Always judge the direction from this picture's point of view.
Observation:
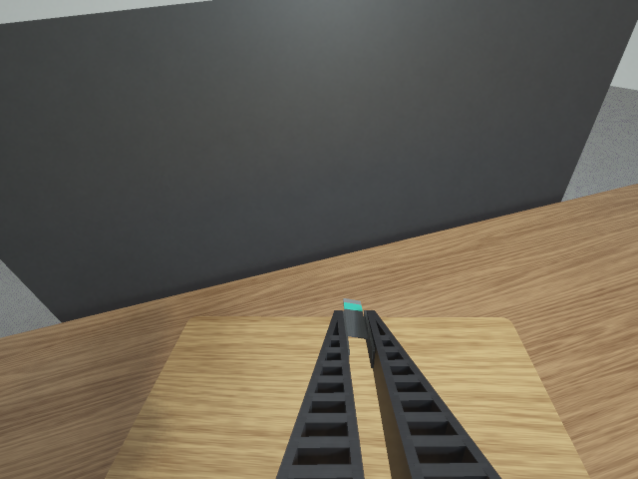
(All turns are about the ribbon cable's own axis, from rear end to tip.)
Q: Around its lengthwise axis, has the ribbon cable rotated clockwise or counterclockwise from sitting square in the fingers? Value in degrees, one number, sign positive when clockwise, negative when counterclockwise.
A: 12
